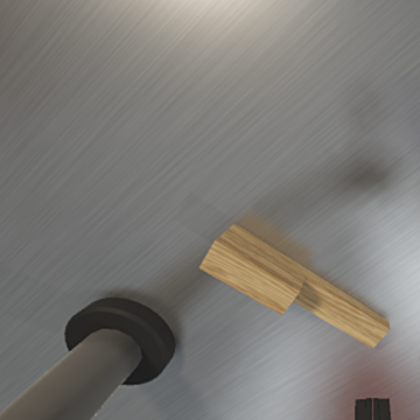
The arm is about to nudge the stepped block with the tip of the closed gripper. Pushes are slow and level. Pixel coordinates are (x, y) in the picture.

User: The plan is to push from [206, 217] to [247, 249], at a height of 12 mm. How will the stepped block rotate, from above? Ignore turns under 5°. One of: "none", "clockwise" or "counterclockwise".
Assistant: none
